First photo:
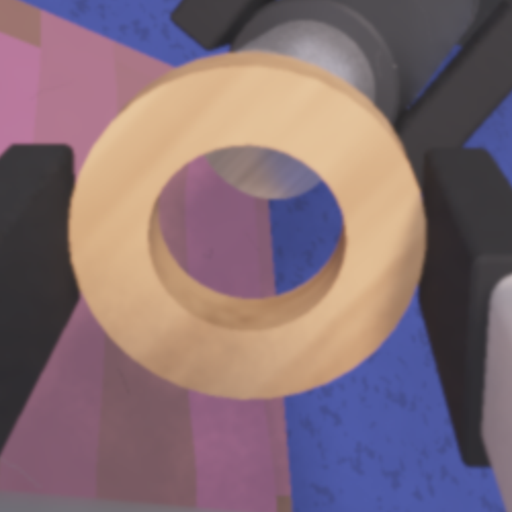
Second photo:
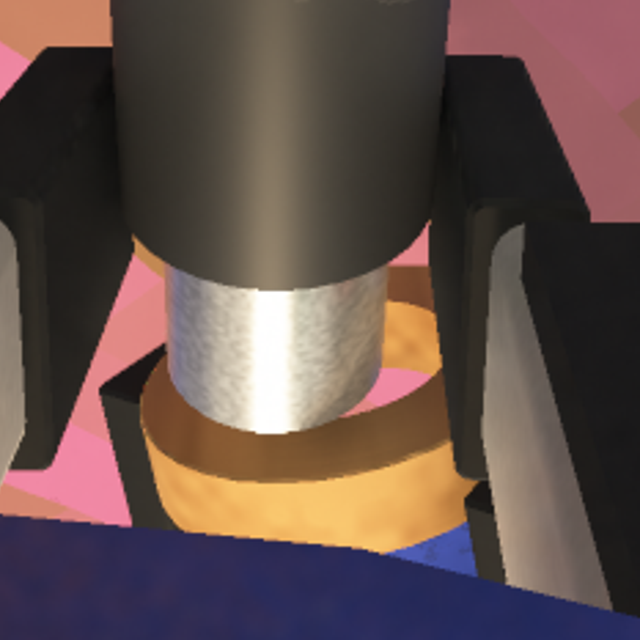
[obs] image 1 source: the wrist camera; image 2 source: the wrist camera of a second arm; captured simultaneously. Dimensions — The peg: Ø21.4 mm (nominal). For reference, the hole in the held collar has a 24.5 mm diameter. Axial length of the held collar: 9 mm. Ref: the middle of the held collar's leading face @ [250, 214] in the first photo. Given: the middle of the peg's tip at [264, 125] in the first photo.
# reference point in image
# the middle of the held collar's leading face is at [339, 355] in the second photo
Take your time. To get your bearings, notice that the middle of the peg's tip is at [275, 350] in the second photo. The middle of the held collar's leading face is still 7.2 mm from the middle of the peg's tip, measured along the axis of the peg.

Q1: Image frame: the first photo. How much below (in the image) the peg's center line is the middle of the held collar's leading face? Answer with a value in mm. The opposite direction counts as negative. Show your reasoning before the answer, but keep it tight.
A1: Leading end at [250, 214], peg at [264, 125]
Gap along the axis ≈ 7.2 mm
Pushed straight on, it lands at [269, 193]
Its miss has a component of 67.1 px down in the image
Scale that way ≈ 6.79 px/mm
Offset = 67.1 / 6.79 = 9.9 mm
So: 9.9
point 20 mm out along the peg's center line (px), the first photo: [203, 178]
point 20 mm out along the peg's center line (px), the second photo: [273, 494]
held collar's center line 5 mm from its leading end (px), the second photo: [348, 397]
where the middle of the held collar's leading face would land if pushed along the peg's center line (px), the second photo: [342, 303]
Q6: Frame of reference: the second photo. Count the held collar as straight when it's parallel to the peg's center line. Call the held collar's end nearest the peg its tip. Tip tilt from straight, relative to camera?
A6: 14° away from the camera.
